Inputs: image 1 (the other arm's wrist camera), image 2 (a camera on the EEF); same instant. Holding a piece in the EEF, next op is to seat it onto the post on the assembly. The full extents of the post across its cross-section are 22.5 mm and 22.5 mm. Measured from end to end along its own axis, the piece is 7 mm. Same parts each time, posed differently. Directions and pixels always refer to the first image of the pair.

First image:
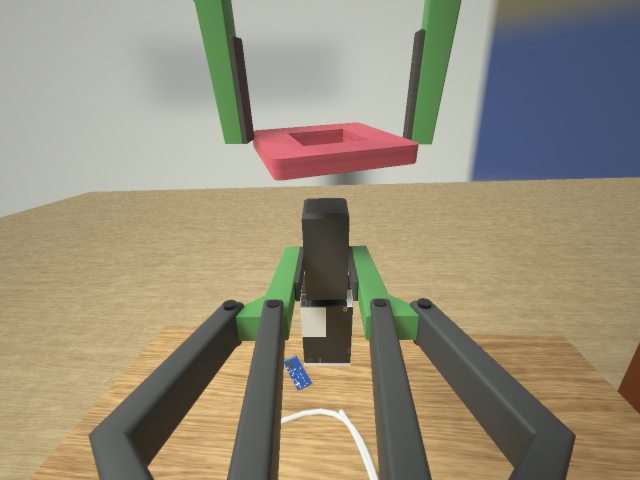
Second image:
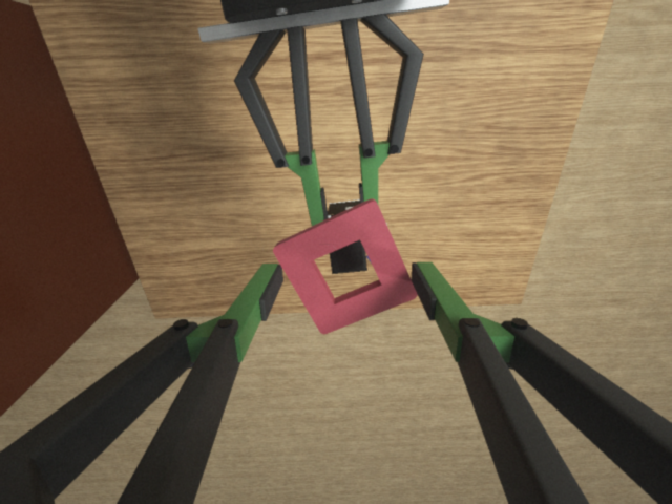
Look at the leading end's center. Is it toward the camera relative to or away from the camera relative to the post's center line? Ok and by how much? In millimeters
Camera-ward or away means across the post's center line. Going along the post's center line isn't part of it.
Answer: toward, 4.3 mm

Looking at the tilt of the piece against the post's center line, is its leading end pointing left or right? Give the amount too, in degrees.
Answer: 0°

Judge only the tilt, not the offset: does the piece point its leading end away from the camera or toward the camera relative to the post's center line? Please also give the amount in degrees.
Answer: 0°

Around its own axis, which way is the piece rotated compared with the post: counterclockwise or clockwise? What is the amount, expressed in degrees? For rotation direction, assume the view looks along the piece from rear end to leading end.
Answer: counterclockwise, 19°
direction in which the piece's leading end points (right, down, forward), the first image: [0.02, 0.86, 0.50]

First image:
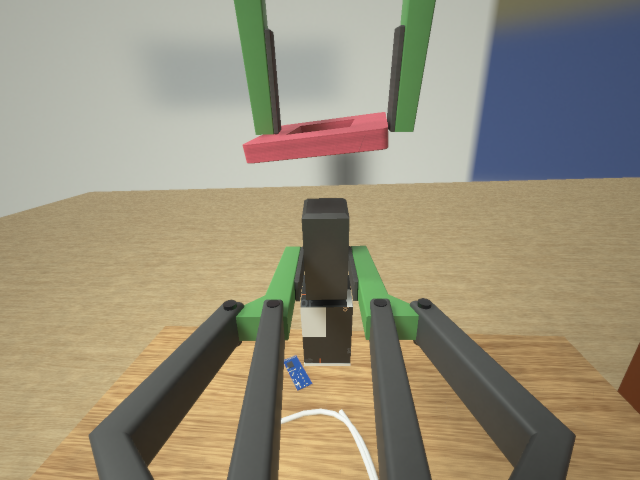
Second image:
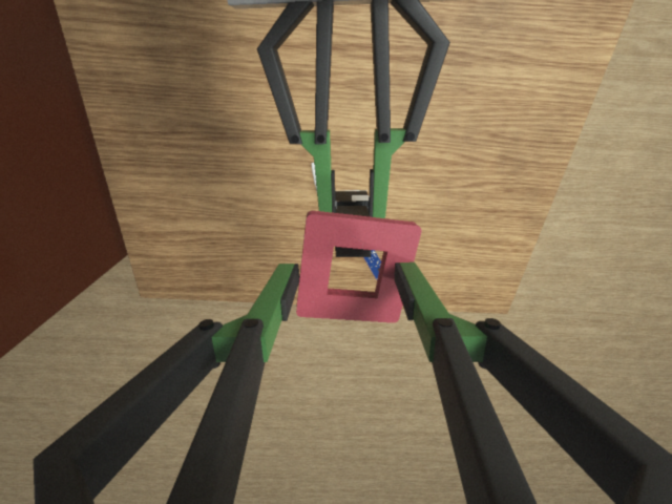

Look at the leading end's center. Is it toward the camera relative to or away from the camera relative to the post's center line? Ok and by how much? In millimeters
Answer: away, 5.0 mm

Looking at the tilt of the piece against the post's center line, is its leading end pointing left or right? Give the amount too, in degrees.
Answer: right, 7°

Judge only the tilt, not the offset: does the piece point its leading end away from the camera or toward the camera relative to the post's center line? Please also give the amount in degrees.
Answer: toward, 3°

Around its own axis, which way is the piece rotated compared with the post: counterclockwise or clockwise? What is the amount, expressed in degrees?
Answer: clockwise, 9°
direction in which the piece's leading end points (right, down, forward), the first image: [0.14, 0.88, 0.46]

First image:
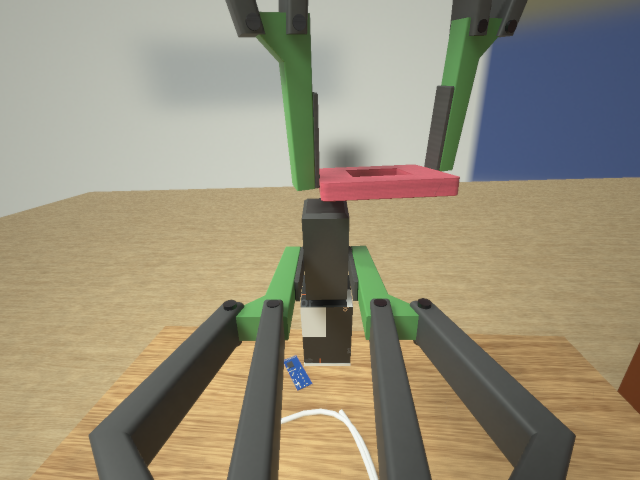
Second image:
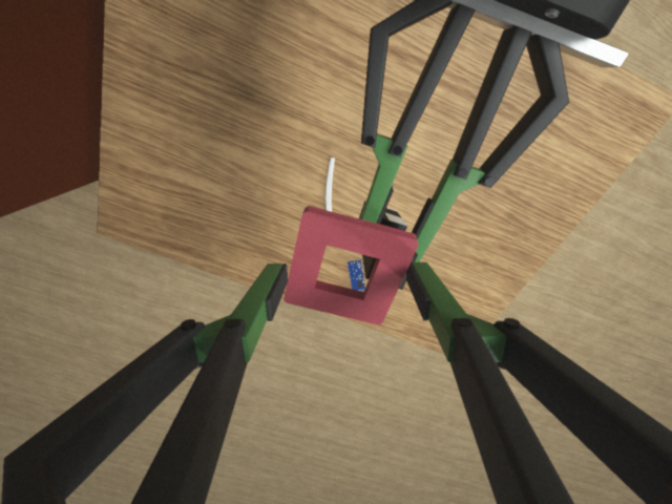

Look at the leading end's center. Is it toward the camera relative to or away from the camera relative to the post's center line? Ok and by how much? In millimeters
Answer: away, 5.8 mm

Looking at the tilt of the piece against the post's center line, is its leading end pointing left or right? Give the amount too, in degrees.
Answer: right, 2°

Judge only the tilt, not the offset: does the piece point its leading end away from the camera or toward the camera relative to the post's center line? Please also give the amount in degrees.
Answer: toward, 11°

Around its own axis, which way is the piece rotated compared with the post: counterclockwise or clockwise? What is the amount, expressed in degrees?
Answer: counterclockwise, 3°
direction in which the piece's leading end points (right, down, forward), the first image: [0.04, 0.94, 0.33]

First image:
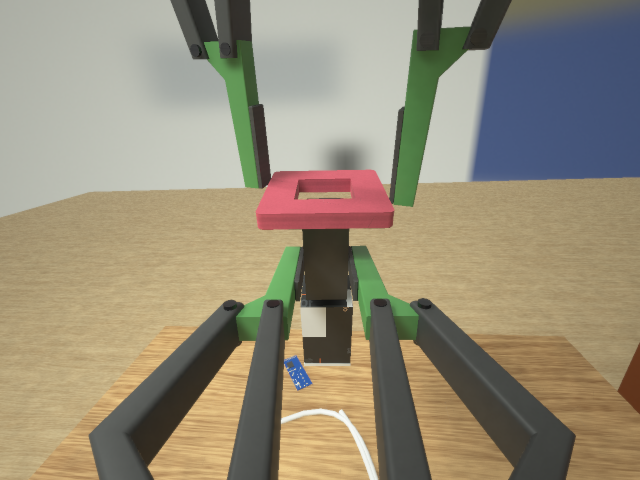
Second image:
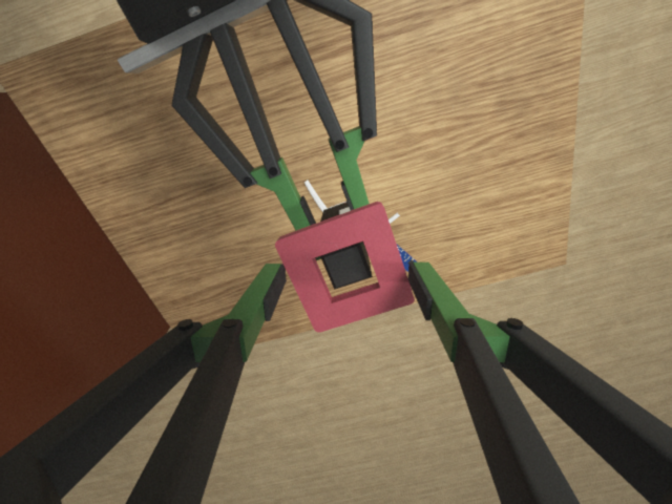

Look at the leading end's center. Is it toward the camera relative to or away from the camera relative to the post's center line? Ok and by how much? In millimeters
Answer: toward, 0.4 mm

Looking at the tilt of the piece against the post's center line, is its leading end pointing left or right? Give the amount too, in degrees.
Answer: 0°

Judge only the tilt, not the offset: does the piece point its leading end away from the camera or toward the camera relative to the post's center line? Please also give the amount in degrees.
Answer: 0°

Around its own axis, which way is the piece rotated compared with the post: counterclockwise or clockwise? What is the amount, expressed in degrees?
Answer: 0°
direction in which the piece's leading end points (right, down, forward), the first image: [0.02, 0.86, 0.50]

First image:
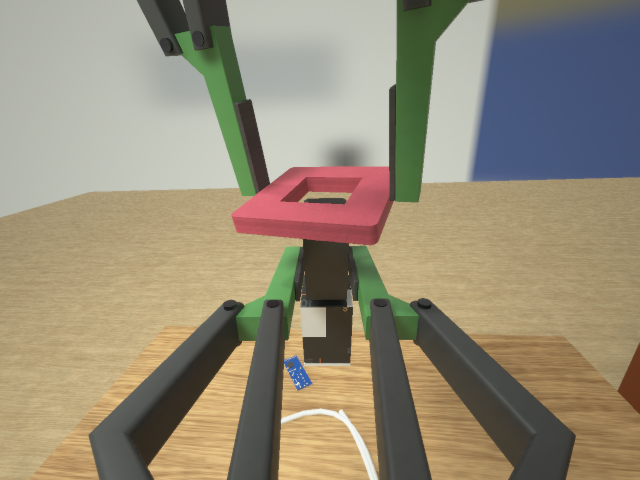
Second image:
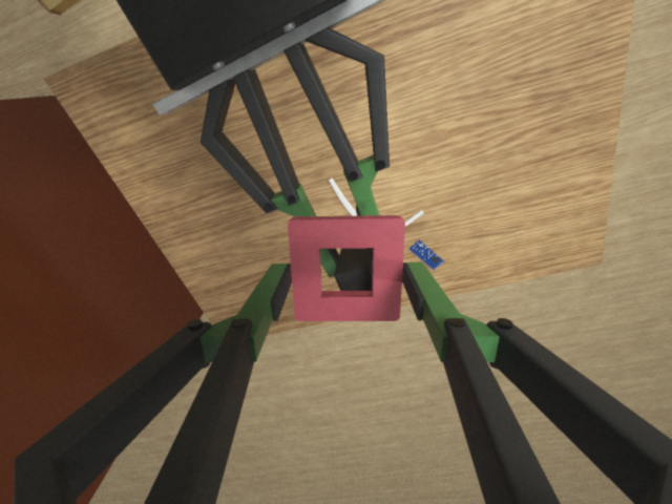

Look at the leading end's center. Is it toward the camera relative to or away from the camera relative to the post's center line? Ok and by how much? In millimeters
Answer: toward, 18.0 mm

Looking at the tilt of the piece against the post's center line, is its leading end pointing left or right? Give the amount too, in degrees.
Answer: right, 6°

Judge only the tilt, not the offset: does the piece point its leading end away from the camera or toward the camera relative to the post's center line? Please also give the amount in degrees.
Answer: away, 1°

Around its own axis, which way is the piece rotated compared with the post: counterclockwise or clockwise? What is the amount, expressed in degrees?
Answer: clockwise, 20°
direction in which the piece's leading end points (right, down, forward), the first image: [0.12, 0.85, 0.52]
